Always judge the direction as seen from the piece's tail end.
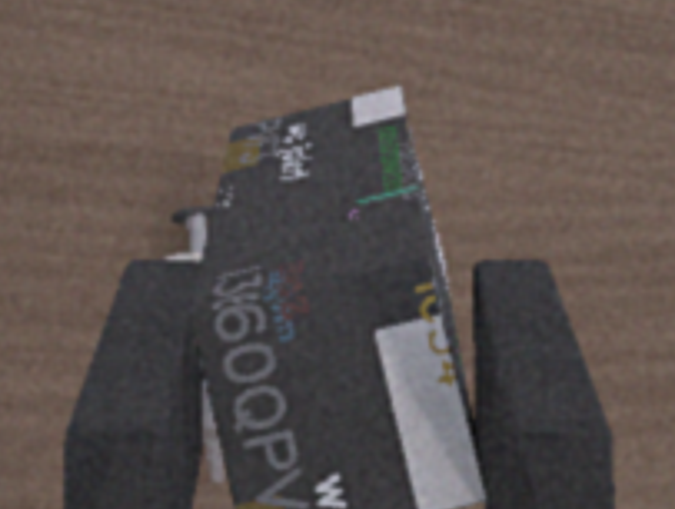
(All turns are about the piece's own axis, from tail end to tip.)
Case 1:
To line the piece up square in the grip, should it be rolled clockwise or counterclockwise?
clockwise
